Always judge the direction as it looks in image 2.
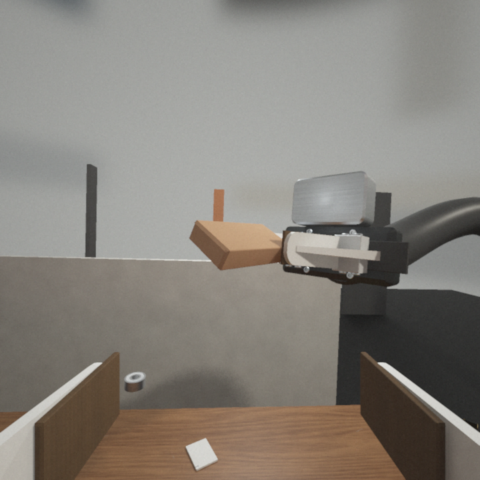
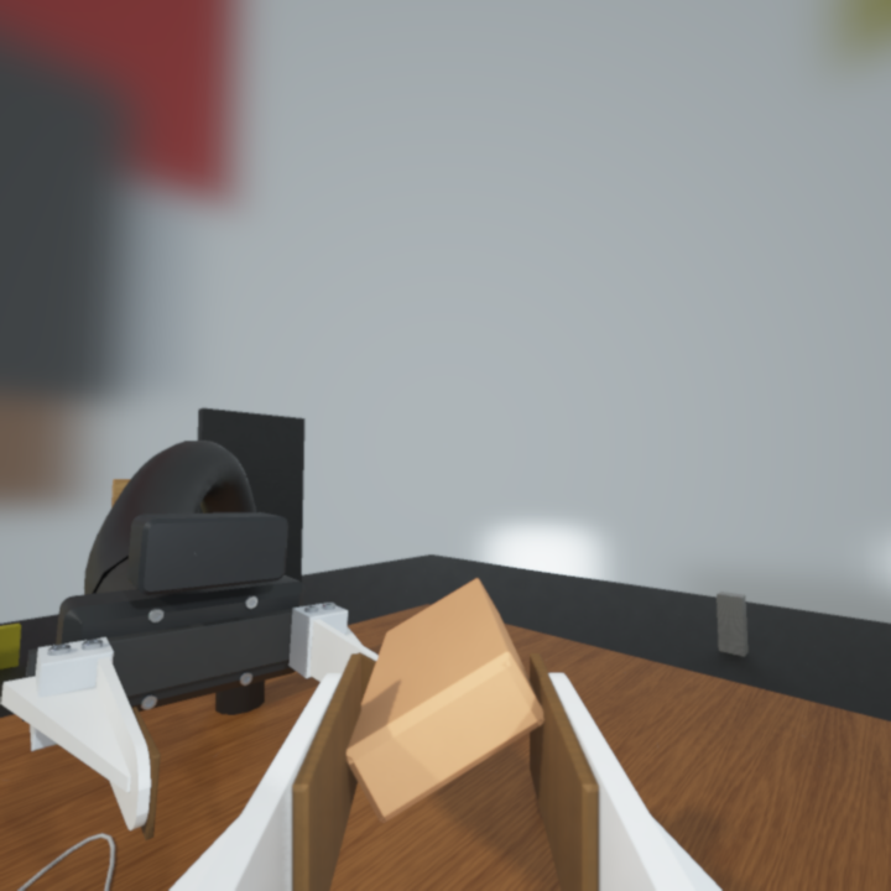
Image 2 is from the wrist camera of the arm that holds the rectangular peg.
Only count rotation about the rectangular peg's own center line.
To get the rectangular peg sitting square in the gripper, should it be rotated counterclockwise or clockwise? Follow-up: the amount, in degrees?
Clockwise, 30 deg
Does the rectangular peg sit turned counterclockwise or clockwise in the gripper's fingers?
Counterclockwise
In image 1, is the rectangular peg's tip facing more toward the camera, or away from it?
Toward
